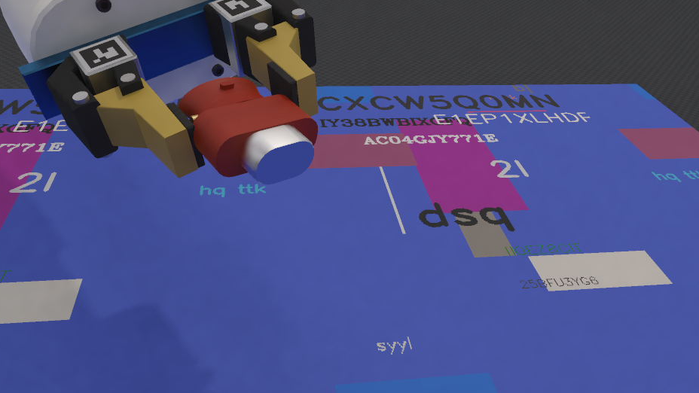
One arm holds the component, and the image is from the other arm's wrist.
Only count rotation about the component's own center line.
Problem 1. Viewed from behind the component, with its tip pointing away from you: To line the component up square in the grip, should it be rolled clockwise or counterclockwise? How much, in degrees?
Clockwise, 13°
